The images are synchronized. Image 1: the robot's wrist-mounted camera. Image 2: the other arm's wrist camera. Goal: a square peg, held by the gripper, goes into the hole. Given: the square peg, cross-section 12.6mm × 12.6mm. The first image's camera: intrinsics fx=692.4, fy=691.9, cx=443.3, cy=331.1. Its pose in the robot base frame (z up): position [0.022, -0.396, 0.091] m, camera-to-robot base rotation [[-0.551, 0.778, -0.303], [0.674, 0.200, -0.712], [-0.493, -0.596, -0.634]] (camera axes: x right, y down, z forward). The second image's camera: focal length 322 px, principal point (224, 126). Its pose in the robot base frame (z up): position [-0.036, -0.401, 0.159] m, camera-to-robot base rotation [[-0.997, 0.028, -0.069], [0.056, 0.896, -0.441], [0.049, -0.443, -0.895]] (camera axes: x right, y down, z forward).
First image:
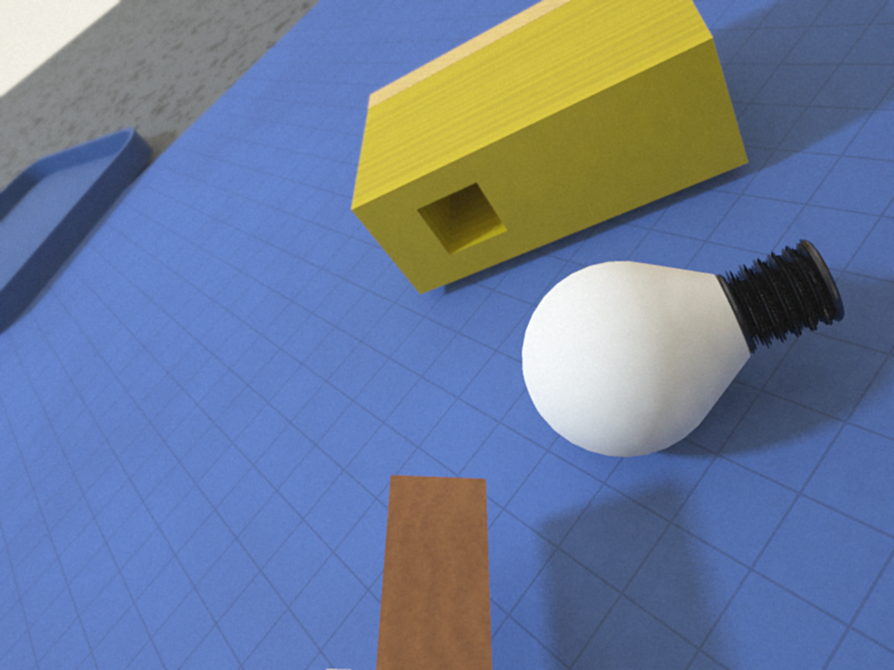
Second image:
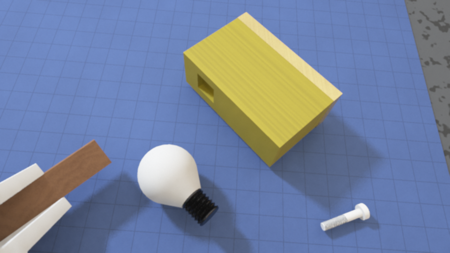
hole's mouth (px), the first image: (462, 220)
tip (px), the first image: (436, 500)
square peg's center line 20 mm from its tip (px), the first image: (432, 652)
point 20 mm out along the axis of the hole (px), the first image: (462, 292)
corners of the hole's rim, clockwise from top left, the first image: (416, 209), (476, 182), (507, 230), (449, 254)
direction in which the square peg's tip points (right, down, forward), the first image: [0.01, -0.73, 0.68]
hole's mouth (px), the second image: (205, 88)
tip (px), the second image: (102, 150)
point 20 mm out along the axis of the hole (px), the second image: (175, 109)
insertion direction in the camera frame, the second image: [0.75, -0.58, 0.33]
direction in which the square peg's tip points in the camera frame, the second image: [0.75, -0.58, 0.33]
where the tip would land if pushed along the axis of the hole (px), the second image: (200, 83)
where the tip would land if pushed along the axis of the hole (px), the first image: (442, 230)
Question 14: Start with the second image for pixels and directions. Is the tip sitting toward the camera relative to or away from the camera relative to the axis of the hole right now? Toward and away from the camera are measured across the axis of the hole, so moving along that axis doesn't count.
away
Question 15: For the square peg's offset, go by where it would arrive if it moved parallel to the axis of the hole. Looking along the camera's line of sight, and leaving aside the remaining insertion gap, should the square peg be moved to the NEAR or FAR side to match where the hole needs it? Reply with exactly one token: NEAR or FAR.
NEAR
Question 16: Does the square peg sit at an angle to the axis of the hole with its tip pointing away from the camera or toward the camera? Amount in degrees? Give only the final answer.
0°
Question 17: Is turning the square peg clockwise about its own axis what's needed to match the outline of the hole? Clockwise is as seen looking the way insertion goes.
no
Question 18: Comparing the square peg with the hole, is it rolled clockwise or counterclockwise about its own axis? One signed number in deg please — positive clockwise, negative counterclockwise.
33
